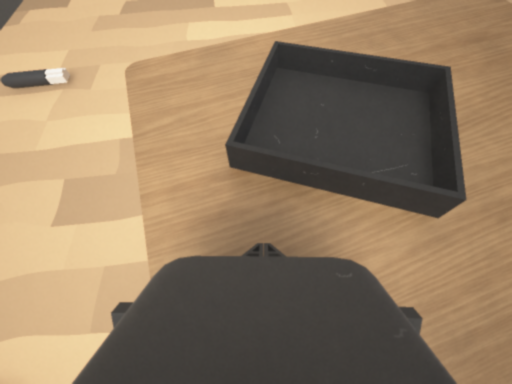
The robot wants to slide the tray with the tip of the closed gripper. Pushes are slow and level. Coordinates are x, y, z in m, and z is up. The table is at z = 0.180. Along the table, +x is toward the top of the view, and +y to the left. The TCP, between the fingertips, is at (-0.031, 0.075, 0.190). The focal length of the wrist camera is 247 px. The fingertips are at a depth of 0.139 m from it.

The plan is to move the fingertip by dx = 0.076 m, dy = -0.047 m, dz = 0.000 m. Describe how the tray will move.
It slides along with almost no turn.

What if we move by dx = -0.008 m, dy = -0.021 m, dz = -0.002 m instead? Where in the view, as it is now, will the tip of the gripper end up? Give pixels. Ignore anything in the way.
(302, 261)

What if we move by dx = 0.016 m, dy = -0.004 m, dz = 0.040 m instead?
(272, 185)
